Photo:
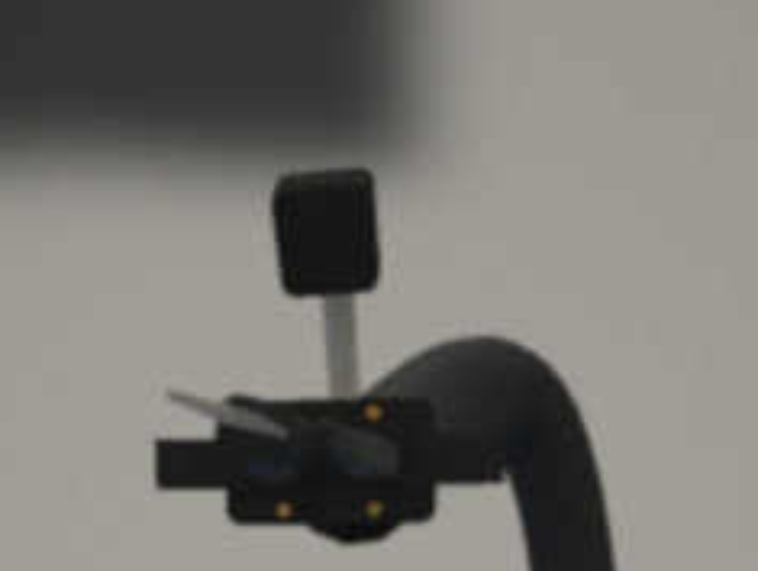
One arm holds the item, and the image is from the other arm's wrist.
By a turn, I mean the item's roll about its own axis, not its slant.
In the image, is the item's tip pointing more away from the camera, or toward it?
Toward

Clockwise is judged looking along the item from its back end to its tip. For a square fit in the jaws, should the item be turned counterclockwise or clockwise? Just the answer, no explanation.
Clockwise
